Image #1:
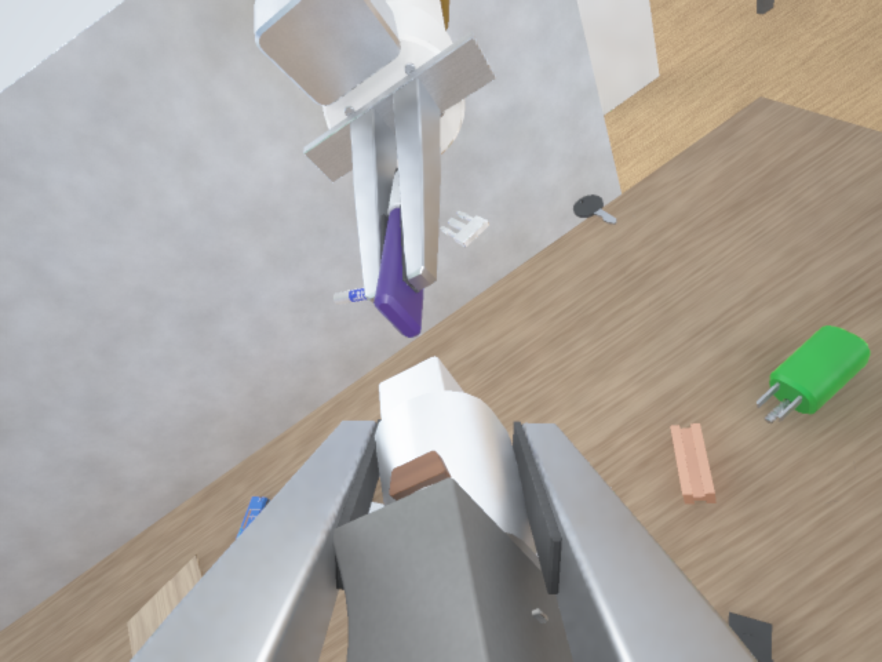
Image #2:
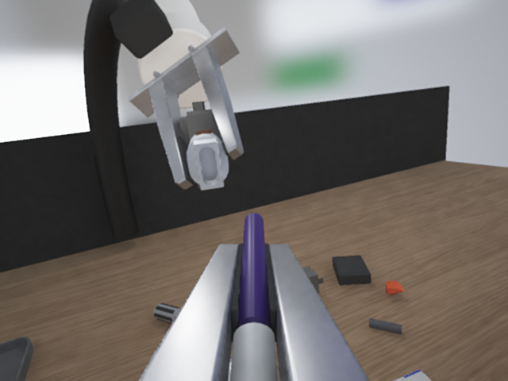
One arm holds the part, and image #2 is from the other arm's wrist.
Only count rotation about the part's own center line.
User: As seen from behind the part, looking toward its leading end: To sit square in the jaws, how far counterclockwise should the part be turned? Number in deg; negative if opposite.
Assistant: -28
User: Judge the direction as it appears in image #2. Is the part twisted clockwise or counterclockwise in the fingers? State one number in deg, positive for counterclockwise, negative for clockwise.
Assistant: -28
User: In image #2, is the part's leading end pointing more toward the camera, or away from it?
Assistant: Toward
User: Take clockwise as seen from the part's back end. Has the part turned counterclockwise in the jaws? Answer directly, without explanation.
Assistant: Yes
